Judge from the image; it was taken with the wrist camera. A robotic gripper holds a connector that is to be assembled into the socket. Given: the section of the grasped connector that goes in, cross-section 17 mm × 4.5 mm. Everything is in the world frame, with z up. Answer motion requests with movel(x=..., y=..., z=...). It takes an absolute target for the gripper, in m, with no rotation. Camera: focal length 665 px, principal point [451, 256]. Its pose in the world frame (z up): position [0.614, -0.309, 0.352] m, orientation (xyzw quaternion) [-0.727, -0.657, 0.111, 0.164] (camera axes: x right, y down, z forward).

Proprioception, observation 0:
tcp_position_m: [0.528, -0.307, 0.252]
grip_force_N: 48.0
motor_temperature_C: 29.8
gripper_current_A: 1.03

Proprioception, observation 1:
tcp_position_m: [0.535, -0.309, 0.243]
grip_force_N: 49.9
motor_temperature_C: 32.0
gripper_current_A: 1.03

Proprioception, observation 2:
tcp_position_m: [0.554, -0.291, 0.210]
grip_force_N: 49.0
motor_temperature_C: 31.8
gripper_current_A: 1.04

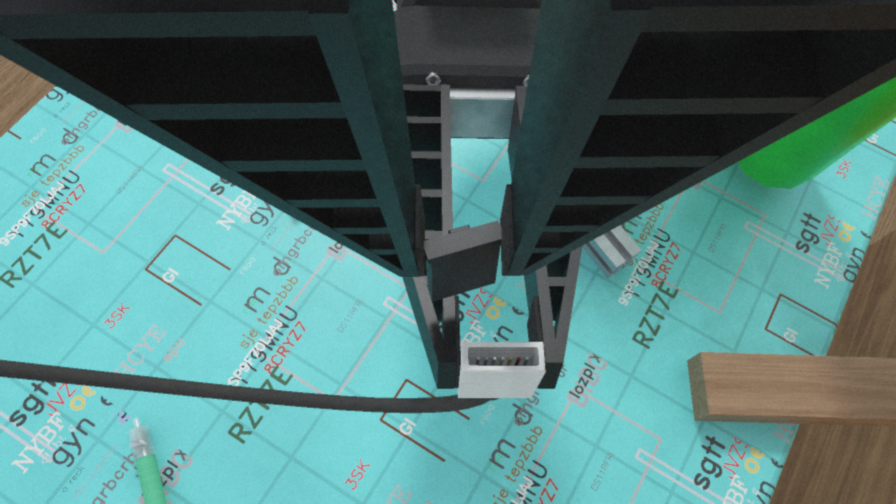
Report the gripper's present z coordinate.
0.210 m
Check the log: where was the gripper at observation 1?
[0.535, -0.309, 0.243]
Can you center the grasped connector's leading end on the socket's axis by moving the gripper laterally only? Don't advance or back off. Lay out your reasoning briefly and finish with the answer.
Now at [0.554, -0.291, 0.210]
Move by [0.019, 0.008, 0.002]
x: 0.554 + 0.019 = 0.573
y: -0.291 + 0.008 = -0.283
z: 0.210 + 0.002 = 0.212
Final answer: movel(x=0.573, y=-0.283, z=0.212)
